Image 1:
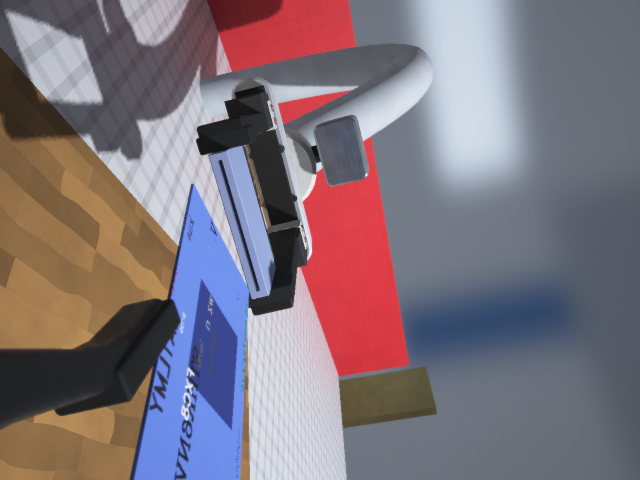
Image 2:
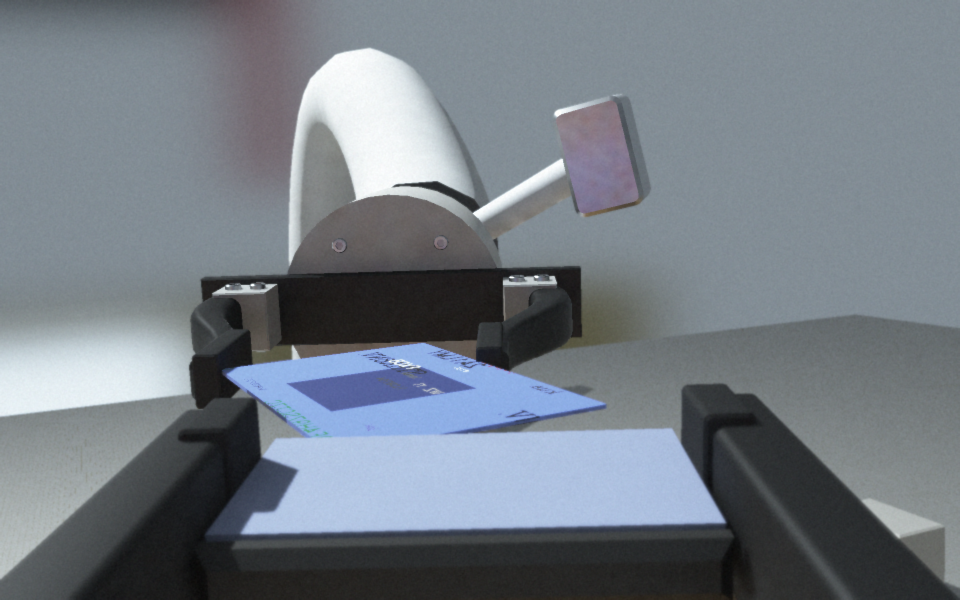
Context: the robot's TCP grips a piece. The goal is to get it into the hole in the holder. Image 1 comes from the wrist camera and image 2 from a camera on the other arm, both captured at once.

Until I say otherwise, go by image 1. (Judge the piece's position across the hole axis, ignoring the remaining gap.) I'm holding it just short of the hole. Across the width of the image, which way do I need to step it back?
To the right.
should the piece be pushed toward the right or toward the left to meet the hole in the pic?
toward the right
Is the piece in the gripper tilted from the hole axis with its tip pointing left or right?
Left
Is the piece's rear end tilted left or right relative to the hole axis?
Right
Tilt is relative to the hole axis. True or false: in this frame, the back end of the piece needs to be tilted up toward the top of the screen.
True
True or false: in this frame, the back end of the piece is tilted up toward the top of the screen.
False
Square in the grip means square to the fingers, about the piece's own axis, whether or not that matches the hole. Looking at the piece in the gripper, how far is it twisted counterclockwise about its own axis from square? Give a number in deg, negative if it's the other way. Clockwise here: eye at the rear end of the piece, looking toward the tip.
-1
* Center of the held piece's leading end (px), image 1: x=223, y=242
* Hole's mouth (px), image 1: x=239, y=228
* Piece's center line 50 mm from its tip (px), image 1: x=209, y=371
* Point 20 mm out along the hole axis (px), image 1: x=230, y=242
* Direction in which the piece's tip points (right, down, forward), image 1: [-0.07, -0.70, 0.71]
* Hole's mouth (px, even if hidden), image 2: x=474, y=456
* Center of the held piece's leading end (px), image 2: x=480, y=429
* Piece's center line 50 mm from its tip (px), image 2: x=377, y=381
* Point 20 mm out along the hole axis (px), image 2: x=477, y=417
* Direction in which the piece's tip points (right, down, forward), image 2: [0.47, 0.09, -0.88]
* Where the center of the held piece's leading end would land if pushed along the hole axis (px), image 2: x=477, y=471
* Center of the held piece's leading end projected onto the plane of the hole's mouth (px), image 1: x=233, y=228
